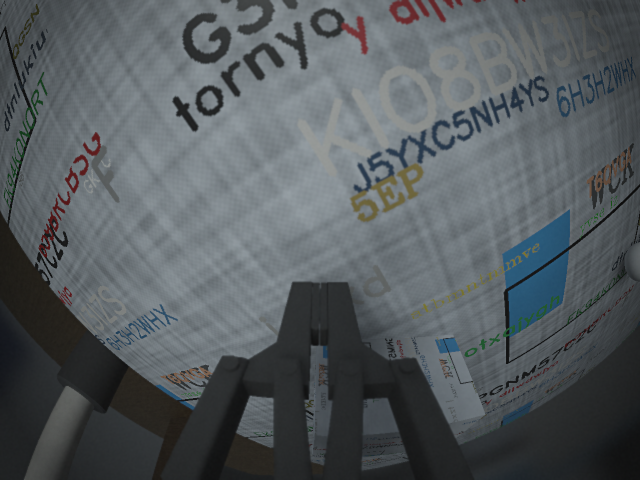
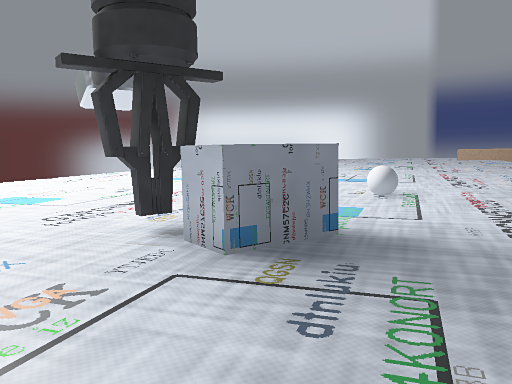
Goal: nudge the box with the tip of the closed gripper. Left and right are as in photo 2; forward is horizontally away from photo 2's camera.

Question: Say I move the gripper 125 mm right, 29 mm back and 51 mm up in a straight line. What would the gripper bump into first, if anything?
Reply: The box
